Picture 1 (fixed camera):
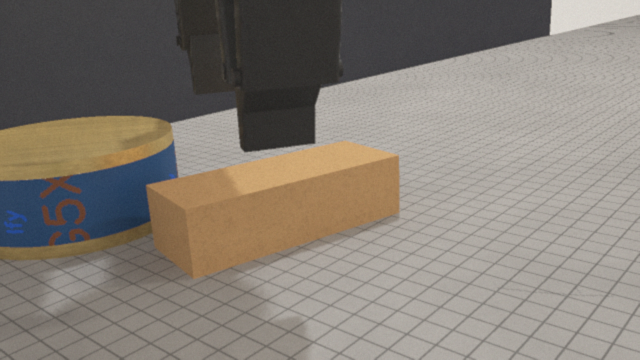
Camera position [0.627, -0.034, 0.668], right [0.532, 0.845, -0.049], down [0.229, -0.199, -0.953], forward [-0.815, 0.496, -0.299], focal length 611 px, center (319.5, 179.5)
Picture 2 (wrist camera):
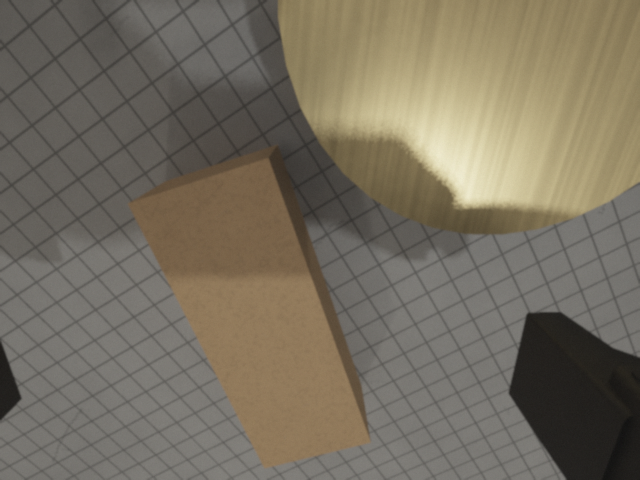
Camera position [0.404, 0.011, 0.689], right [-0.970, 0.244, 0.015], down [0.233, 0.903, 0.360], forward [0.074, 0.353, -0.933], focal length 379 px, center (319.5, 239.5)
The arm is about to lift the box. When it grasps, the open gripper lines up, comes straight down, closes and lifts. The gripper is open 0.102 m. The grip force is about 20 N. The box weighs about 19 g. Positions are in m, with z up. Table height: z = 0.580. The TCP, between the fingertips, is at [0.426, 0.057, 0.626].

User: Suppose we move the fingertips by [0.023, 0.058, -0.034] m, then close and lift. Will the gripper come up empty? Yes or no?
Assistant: Yes
